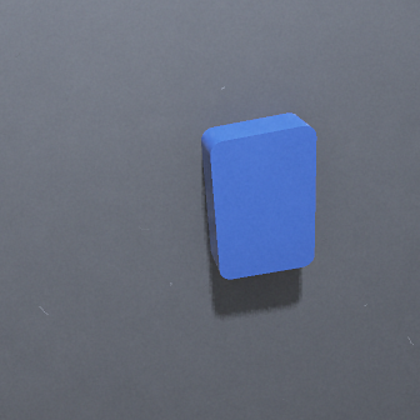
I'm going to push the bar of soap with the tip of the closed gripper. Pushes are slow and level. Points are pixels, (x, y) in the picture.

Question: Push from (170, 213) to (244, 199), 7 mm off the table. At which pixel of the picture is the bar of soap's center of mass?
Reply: (258, 199)

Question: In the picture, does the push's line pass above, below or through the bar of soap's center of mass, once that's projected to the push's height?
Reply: Through it

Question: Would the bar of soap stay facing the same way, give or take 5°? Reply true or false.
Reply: true
